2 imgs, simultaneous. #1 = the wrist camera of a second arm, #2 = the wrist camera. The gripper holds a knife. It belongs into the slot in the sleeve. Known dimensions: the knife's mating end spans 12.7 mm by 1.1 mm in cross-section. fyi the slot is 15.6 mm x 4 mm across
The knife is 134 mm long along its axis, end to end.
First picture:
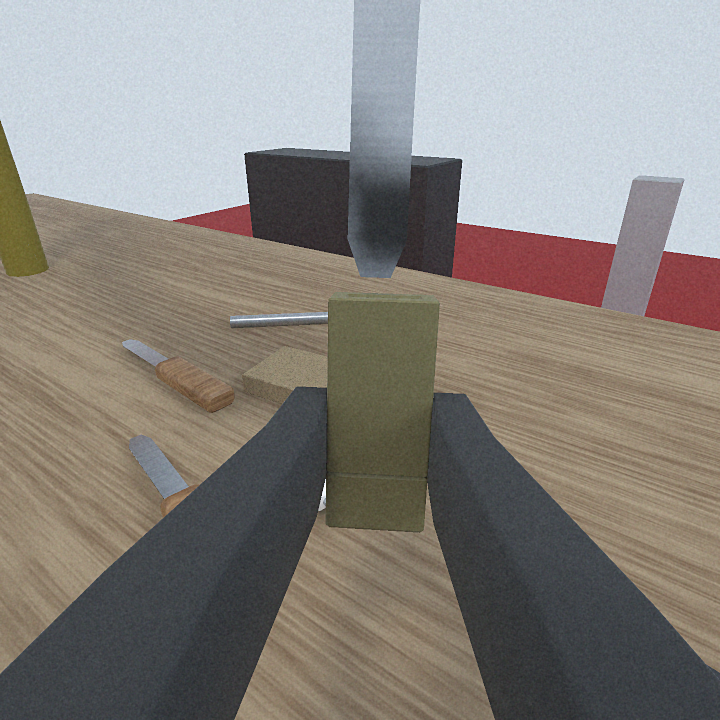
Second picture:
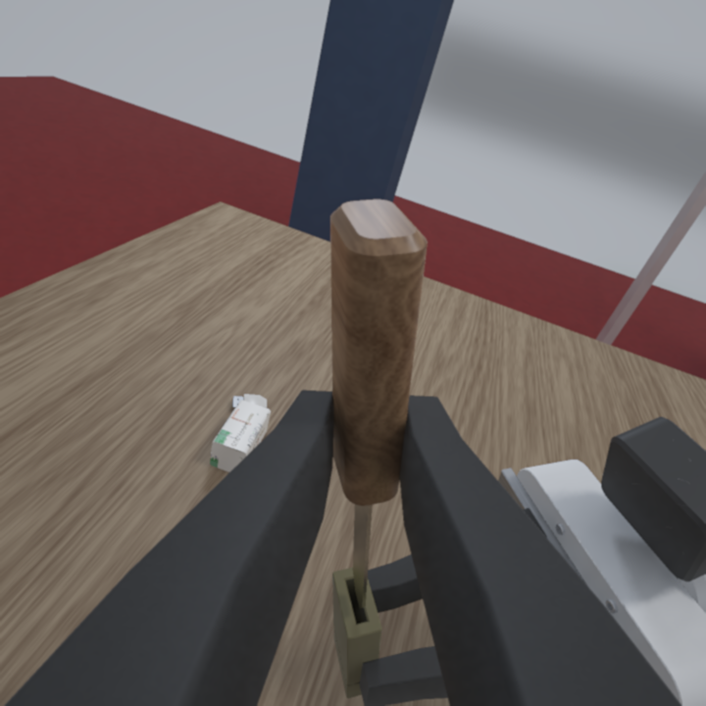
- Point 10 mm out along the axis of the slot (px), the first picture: (385,250)
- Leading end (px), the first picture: (375,277)
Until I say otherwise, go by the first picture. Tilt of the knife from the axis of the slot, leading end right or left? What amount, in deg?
0°
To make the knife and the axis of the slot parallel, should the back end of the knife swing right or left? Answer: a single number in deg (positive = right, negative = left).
0
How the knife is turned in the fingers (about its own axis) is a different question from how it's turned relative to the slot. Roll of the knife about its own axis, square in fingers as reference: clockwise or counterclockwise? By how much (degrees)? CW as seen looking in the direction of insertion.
17° counterclockwise
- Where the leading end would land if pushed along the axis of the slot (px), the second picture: (358,605)
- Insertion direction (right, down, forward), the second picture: [0.00, 0.79, 0.61]
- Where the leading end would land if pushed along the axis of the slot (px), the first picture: (374,296)
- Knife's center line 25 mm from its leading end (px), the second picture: (360,559)
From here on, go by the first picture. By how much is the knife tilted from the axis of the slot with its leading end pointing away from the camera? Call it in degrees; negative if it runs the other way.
0
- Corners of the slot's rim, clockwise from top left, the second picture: (345,579), (355,577), (367,620), (356,623)
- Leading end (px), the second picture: (358,599)
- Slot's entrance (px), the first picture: (383,296)
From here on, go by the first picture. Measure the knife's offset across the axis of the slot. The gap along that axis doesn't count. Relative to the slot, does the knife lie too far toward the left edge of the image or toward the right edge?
It lies too far toward the left edge.
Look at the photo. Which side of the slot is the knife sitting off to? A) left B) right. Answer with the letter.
A
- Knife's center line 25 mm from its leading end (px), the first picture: (380,155)
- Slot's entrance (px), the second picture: (356,599)
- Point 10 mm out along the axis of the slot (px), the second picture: (356,585)
